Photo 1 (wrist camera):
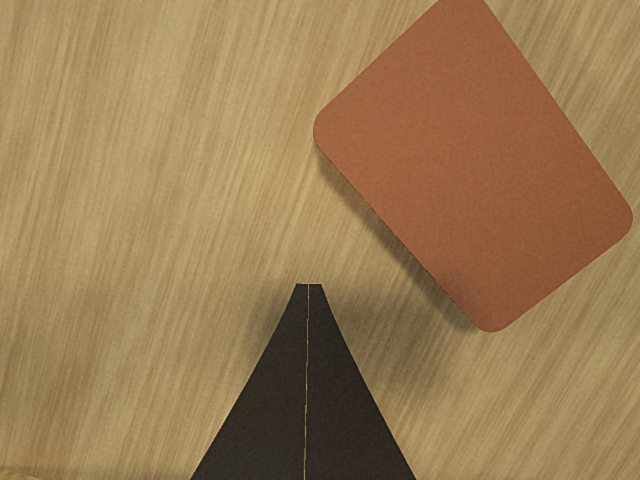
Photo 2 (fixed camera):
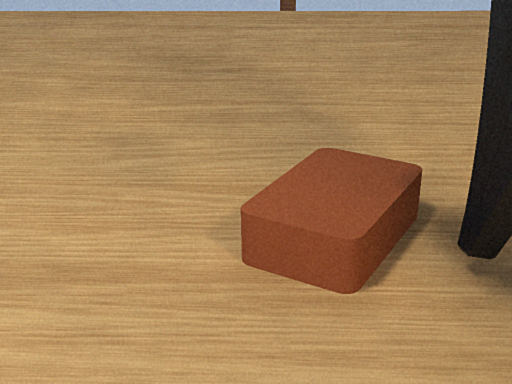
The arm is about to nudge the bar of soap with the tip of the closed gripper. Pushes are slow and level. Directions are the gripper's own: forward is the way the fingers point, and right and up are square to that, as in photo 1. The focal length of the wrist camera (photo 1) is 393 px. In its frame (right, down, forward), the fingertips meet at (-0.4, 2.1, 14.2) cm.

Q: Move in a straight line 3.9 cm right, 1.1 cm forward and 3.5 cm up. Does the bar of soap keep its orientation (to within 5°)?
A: Yes.

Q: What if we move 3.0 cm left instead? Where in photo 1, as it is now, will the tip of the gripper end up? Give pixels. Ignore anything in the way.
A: (224, 295)
